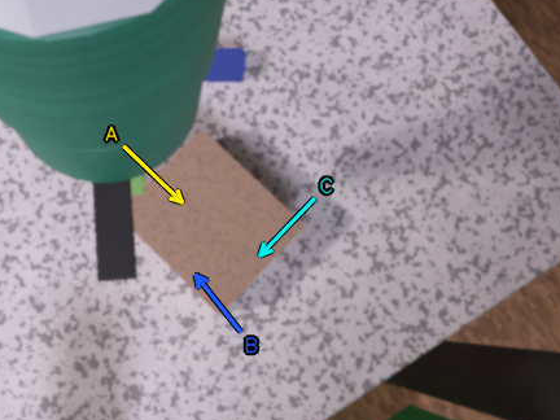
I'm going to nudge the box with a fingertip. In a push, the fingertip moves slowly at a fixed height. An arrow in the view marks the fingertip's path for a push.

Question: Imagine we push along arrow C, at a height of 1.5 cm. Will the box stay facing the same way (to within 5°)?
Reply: No
